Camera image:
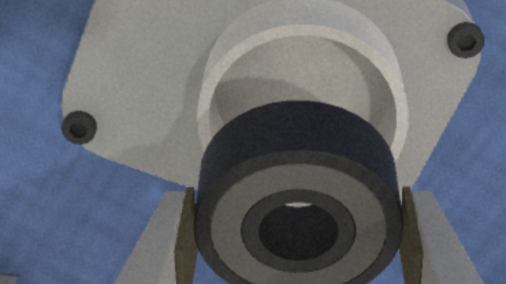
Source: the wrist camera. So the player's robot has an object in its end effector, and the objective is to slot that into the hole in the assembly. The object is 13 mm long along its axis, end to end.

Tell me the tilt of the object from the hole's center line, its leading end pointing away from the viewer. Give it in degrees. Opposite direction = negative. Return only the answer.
-9

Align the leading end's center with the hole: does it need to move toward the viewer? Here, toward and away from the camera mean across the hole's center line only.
yes

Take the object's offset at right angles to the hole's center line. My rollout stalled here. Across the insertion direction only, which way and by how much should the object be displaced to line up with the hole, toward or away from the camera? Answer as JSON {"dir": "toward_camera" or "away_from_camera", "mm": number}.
{"dir": "toward_camera", "mm": 4}
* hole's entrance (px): (302, 121)
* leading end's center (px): (297, 179)
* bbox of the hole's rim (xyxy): [208, 35, 396, 201]
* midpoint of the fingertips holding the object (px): (298, 218)
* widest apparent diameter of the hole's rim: 188 px
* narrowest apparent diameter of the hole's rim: 165 px
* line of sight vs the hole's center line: 28 degrees
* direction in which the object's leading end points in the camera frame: [0.00, -0.57, 0.82]
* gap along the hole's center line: 13 mm
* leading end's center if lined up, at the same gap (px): (303, 156)
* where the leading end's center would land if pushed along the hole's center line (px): (297, 143)
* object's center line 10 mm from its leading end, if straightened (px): (297, 211)
